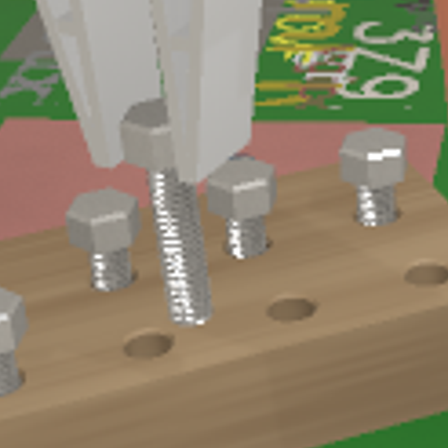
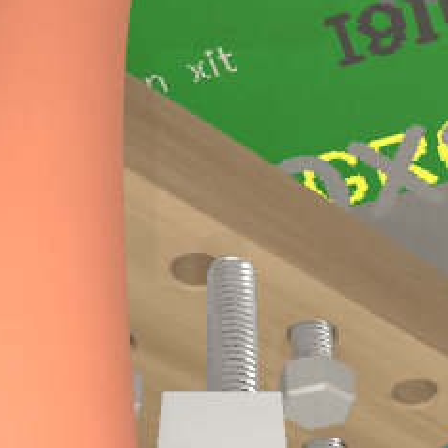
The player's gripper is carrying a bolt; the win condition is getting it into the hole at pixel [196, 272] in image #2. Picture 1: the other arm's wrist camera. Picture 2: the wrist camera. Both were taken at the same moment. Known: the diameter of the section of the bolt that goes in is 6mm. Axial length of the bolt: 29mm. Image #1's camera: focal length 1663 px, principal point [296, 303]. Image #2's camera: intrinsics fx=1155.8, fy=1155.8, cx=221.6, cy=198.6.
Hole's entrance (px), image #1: [147, 343]
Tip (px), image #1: [191, 315]
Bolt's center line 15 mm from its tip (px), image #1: [176, 213]
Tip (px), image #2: [231, 270]
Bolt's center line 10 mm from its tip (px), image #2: [232, 337]
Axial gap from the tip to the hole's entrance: 10 mm
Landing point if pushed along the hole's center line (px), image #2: [231, 211]
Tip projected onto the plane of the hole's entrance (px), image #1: [199, 379]
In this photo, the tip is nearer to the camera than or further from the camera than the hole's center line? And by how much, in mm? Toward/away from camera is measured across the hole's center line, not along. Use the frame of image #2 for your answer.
12 mm nearer
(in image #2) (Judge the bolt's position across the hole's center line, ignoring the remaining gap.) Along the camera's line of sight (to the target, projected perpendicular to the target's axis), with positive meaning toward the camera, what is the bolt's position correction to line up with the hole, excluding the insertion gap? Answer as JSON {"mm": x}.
{"mm": -12}
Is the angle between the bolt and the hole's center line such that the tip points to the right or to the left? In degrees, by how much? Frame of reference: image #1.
1° right
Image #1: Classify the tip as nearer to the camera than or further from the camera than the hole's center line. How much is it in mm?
11 mm nearer
